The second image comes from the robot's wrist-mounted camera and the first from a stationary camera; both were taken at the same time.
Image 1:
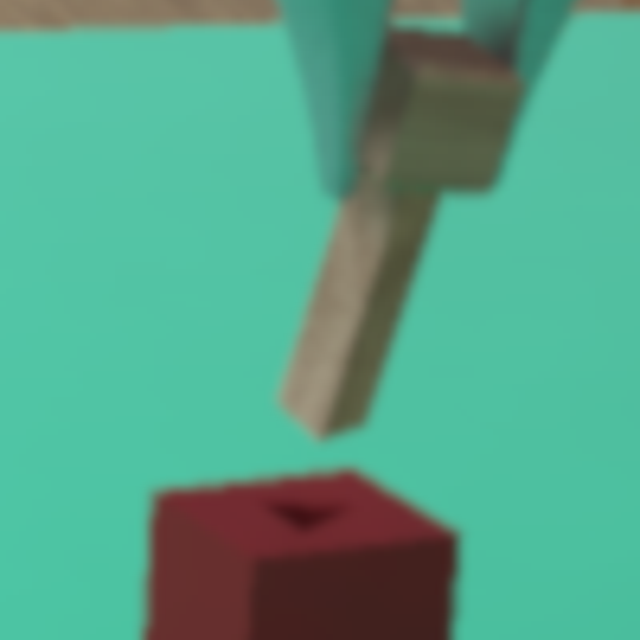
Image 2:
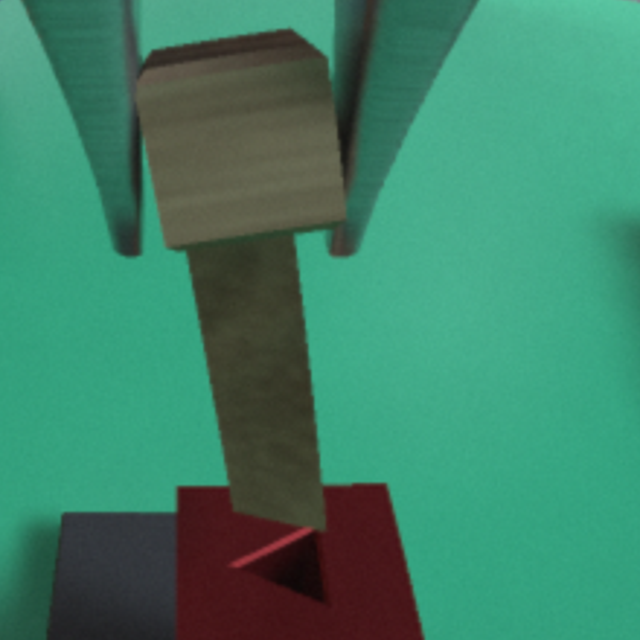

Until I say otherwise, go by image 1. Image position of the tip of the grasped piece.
(320, 425)

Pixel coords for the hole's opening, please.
(304, 511)

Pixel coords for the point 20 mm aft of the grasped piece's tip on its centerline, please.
(371, 269)

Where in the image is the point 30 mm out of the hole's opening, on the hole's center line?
(321, 264)

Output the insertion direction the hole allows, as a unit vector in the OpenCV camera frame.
[-0.02, 0.95, 0.31]

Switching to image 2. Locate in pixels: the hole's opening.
(293, 563)

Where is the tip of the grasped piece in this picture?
(291, 505)

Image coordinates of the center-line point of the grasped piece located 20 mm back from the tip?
(269, 341)

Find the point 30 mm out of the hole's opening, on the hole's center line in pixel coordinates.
(324, 360)

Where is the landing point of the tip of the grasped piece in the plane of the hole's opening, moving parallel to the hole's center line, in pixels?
(282, 564)

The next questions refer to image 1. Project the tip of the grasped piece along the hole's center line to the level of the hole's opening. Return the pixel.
(314, 510)

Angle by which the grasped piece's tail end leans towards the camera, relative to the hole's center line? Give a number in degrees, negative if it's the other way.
3

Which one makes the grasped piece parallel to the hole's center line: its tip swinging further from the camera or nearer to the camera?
nearer

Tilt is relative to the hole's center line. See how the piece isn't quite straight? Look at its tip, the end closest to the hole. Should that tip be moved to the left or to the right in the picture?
Right

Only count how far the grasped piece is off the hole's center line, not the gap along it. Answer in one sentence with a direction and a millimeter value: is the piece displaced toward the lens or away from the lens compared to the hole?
It is displaced 1 mm away from the lens.

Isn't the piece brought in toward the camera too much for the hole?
No

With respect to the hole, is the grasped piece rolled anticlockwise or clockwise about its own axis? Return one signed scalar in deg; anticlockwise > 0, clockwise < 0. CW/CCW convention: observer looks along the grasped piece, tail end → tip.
0
